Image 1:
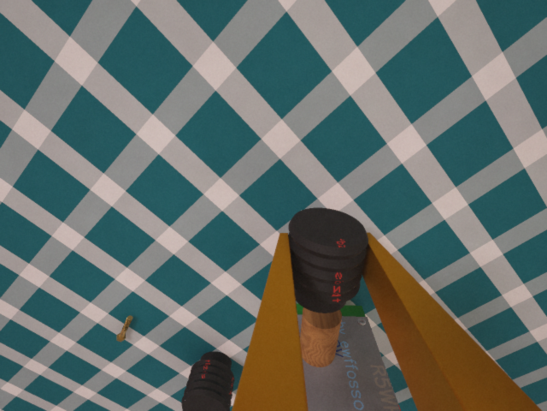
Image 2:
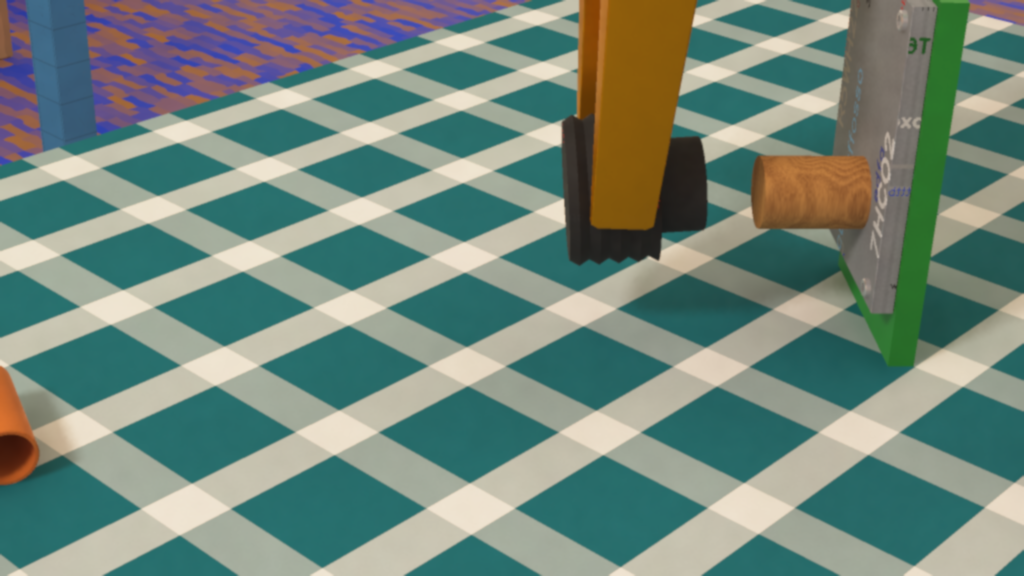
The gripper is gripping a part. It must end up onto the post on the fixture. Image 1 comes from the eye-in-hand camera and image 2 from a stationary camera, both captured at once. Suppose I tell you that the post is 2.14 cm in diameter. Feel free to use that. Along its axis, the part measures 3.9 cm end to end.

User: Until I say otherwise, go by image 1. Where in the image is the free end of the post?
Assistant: (322, 312)
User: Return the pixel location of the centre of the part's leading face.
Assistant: (319, 294)
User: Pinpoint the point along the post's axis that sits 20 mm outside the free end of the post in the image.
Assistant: (326, 284)
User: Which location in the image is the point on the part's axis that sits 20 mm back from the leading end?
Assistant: (323, 260)
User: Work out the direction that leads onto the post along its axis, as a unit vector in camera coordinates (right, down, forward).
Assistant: [-0.02, 0.90, 0.43]
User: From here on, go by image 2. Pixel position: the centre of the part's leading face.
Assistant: (701, 183)
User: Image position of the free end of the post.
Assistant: (758, 192)
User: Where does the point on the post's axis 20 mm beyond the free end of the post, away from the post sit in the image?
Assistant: (690, 192)
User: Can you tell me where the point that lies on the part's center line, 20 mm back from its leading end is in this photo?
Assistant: (632, 187)
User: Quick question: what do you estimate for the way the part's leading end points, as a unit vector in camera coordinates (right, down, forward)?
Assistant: [1.00, -0.06, 0.01]
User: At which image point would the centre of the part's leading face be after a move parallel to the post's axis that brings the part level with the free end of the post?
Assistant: (762, 183)
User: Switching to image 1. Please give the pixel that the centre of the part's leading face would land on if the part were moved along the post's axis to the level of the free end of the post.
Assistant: (315, 319)
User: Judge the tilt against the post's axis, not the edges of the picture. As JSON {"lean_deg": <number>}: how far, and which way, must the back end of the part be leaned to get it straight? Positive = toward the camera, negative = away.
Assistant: {"lean_deg": 4}
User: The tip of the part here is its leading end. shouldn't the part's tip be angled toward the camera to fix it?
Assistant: no
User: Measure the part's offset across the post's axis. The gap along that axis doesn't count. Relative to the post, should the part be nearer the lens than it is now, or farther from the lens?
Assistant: Farther
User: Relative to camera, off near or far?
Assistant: Near
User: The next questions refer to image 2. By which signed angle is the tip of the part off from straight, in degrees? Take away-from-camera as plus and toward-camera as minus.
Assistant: -2°
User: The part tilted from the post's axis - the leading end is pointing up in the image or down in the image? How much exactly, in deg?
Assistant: 4° up
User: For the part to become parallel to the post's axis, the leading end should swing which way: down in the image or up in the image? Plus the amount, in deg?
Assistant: 4° down
